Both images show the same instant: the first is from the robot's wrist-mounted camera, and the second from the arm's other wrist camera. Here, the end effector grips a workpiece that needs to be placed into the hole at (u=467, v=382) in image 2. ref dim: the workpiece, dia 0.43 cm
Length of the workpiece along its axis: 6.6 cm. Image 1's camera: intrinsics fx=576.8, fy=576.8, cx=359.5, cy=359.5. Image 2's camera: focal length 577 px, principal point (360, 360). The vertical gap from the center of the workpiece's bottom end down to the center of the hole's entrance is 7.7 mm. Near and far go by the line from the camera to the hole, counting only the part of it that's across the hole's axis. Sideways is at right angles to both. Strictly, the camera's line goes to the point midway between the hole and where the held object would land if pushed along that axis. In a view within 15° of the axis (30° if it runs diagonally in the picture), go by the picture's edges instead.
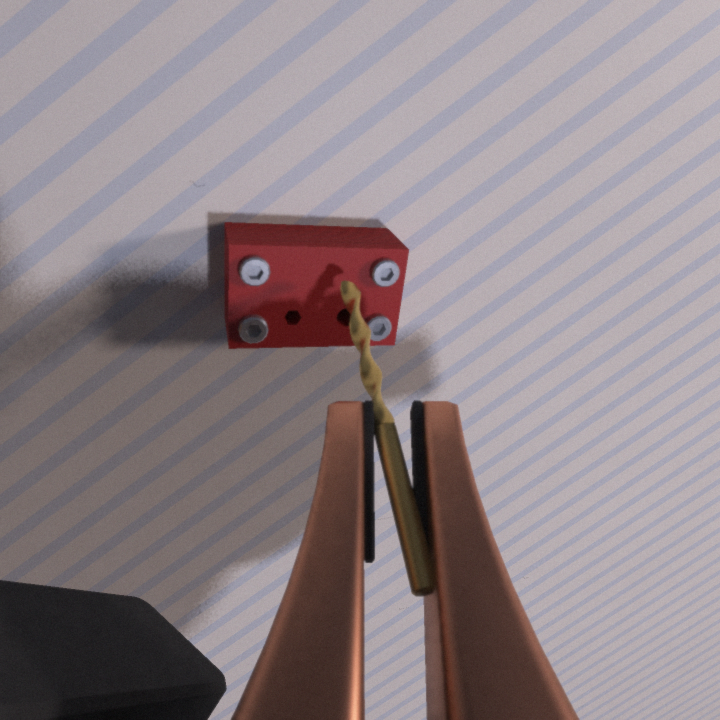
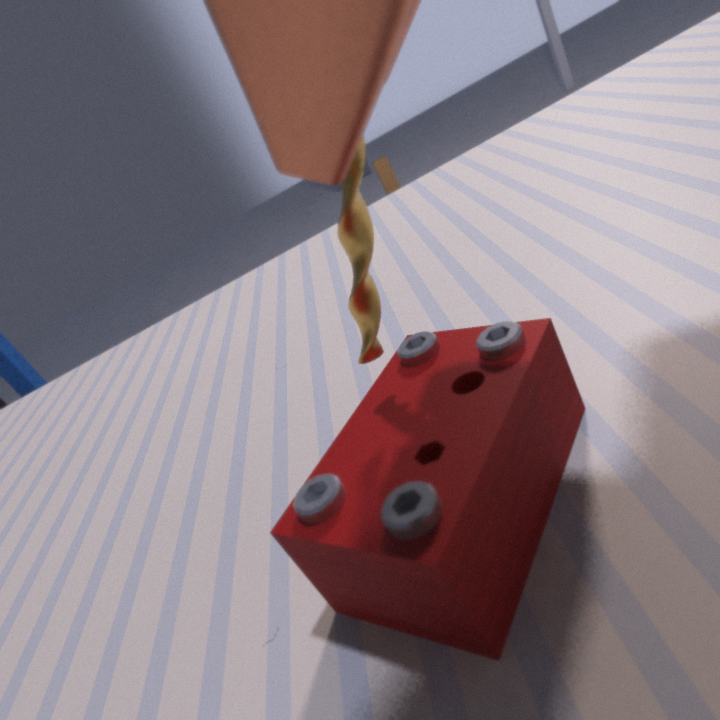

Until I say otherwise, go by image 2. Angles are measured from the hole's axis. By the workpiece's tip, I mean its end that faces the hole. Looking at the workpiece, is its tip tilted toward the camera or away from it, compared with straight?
away
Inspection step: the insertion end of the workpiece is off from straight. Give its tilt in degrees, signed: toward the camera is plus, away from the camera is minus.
-16°
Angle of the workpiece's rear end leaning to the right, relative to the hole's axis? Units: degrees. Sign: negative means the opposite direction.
18
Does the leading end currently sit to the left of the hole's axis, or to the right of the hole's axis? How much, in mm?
10.1 mm left
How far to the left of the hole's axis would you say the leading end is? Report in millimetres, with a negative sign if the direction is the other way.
10.1
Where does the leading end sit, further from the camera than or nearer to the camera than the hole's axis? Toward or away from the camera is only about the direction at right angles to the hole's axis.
Further
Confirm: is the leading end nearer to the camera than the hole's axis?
No
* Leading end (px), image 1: (348, 284)
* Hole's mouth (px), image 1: (346, 317)
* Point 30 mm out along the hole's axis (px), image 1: (381, 380)
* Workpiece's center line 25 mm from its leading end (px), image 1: (372, 377)
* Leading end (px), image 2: (370, 356)
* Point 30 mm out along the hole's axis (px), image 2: (368, 182)
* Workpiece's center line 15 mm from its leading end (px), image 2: (359, 266)
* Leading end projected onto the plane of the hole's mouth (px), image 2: (394, 396)
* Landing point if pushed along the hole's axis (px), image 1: (340, 272)
